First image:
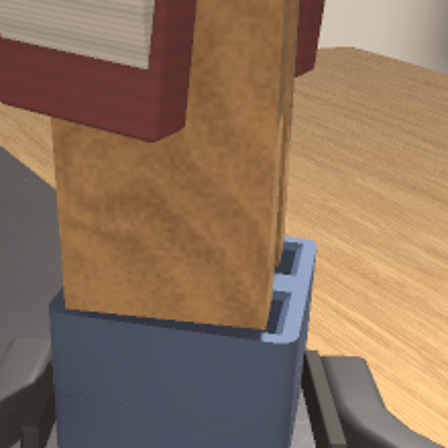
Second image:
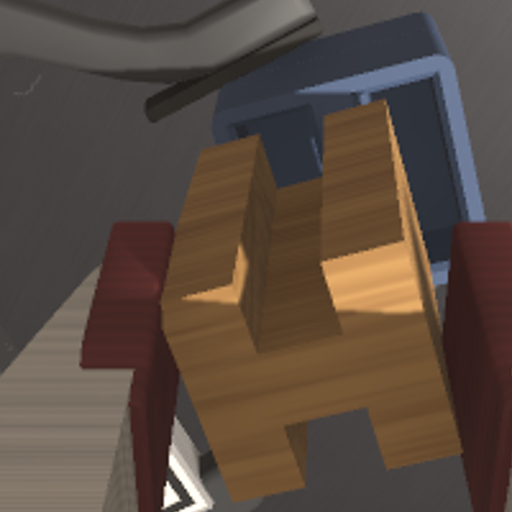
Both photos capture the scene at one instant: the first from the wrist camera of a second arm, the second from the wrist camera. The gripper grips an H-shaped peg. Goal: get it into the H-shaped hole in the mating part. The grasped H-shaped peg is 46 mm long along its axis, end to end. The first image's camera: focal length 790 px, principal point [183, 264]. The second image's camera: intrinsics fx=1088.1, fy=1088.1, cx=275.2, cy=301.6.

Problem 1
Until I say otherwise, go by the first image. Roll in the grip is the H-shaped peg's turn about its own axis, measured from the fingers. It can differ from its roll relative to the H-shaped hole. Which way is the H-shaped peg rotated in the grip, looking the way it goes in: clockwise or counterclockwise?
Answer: counterclockwise

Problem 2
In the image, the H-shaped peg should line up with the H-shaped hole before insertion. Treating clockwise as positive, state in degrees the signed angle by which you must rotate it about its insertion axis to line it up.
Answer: +2°

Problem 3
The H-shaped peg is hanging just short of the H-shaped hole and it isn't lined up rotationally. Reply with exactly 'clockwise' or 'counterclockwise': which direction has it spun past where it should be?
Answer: counterclockwise

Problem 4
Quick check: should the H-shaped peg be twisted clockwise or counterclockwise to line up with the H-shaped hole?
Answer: clockwise

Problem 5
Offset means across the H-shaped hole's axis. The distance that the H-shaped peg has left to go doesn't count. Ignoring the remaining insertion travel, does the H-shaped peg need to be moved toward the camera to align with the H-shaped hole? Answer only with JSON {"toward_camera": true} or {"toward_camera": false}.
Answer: {"toward_camera": false}

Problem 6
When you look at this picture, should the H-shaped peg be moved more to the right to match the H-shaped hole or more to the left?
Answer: right

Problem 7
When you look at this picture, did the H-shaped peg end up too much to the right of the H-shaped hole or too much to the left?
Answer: left

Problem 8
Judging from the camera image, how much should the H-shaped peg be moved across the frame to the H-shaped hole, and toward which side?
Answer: 1.5 mm toward the right
